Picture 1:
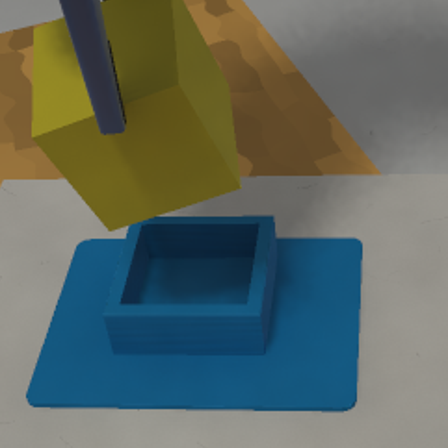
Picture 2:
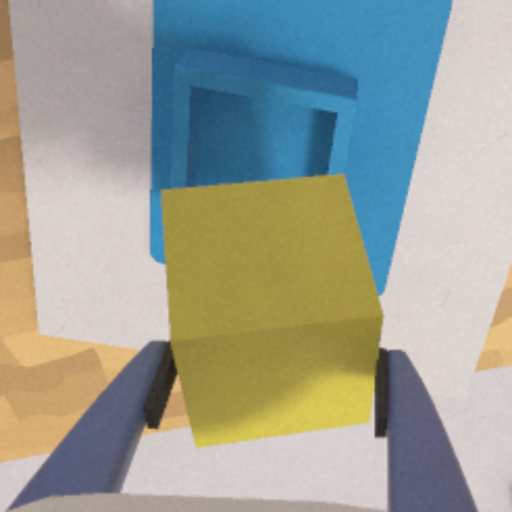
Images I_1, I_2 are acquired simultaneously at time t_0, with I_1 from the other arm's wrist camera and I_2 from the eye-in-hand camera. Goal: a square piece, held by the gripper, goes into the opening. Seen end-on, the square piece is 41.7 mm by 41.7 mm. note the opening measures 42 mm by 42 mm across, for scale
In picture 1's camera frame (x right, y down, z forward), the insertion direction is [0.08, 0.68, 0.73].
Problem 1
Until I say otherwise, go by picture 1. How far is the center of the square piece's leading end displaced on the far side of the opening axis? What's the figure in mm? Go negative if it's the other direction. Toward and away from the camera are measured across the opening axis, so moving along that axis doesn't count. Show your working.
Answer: Picture 1: leading end at [170, 157], opening at [191, 262]
Picture 2: leading end at [258, 245], opening at [257, 167]
Let g be the gap along the axis, d the offset away from picture 1's camera, and s the offset to the right in picture 1
s ≈ -1.0 mm
In picture 1 it looks 32.0 mm out along the axis: 0.78 g + 0.63 d = 32.0
In picture 2 it looks 6.2 mm across the axis (right is positive): -0.9 d - 0.43 s = 6.2
Solving: g = 46.2 mm, d = -6.4 mm
Answer: -6.4

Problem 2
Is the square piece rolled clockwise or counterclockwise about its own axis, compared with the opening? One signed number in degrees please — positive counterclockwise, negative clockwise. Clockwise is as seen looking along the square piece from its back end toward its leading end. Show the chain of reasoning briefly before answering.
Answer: Across its leading end, its midline runs from [107, 178] to [234, 134]
Matched to the opening, that would run from [108, 170] to [235, 142]
So it's rolled about 8° counterclockwise
Answer: 8

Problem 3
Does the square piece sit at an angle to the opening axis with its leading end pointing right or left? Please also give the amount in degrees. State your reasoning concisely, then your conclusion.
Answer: Leading end at [170, 157]
30 mm back along its center line: [124, 88]
If it were straight, that would be at [154, 65]
The difference has a component of 33.2 px left
At about 3.64 px/mm, that's 33.2 / 3.64 = 9.1 mm
Its back end leans asin(9.1 / 30) = 18° that way, so its leading end points right
Answer: 18° right

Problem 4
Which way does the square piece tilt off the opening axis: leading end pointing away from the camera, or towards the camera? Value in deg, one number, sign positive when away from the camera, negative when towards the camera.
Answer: 12

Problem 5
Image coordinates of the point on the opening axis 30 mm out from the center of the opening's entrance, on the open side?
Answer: [179, 189]

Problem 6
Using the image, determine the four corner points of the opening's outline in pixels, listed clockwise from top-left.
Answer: [141, 224], [259, 223], [247, 304], [119, 304]

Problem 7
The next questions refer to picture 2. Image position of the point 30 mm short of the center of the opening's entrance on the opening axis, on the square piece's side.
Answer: [242, 213]

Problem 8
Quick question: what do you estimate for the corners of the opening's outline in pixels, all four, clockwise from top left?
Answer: [190, 85], [337, 112], [316, 240], [184, 217]

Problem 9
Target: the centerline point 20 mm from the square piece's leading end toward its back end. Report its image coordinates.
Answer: [268, 306]

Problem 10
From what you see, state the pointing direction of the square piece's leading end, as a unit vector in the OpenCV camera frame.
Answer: [-0.20, -0.78, 0.59]

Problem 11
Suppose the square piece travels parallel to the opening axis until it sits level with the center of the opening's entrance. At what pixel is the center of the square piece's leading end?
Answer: [279, 169]

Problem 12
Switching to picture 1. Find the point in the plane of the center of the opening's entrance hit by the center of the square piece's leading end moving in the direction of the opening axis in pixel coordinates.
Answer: [191, 275]

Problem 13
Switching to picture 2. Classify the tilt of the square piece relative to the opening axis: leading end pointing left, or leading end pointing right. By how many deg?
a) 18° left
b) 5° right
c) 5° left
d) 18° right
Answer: a

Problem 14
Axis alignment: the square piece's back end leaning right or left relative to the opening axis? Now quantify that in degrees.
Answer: 18° right
